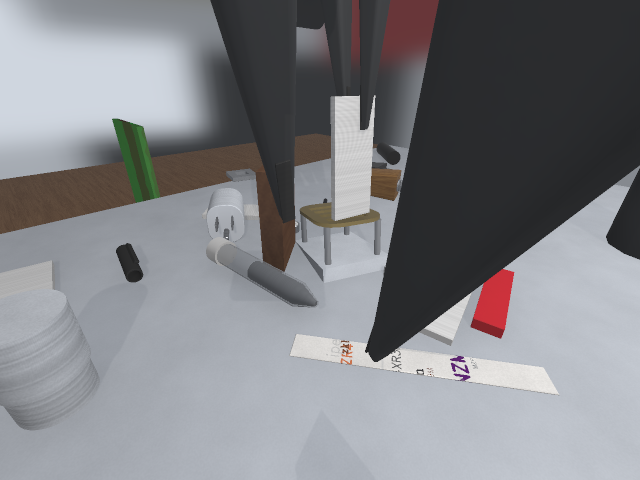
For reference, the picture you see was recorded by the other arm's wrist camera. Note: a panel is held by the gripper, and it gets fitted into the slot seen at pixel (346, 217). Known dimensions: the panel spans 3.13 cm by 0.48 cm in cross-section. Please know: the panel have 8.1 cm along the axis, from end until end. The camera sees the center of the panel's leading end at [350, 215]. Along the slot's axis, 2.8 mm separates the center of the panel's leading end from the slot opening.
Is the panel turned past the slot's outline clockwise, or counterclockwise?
counterclockwise
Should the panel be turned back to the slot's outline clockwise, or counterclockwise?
clockwise
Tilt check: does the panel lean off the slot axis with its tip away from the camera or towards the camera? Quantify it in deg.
away, 5.6°
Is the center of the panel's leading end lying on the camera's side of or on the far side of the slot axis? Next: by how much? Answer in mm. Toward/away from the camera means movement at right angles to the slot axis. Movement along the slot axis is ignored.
Unclear from this view: somewhere between 9.0 mm to the camera's side and 3.0 mm to the far side. I'd look again from closer, or from another side.
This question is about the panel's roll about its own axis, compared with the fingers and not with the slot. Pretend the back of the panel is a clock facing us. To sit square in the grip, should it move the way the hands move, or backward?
It should move backward, 29.0°.
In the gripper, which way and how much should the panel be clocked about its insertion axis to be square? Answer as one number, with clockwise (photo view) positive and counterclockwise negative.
-29.0°
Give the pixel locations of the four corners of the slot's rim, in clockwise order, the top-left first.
[324, 219], [363, 213], [368, 215], [328, 221]
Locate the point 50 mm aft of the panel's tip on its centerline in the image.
[352, 146]
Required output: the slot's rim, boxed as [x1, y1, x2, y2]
[324, 213, 368, 221]
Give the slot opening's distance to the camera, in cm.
23.4 cm
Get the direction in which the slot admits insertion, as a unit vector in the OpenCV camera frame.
[0.04, 0.94, 0.34]
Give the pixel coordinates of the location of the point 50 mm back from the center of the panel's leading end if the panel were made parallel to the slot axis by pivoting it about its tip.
[350, 145]
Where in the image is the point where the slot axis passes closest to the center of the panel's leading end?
[346, 213]
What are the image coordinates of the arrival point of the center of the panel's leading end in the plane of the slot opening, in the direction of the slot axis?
[350, 219]
